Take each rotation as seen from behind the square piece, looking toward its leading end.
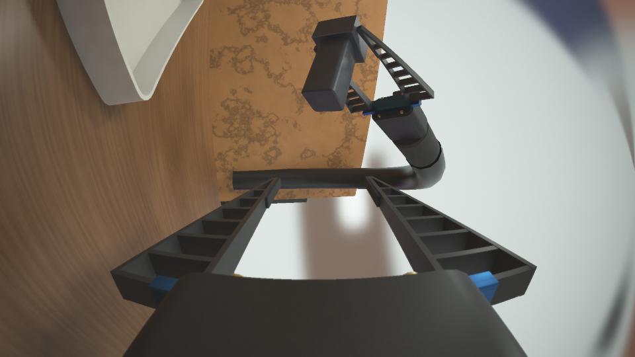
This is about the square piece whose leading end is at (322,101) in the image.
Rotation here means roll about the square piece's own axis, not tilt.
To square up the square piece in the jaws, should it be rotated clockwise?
Yes
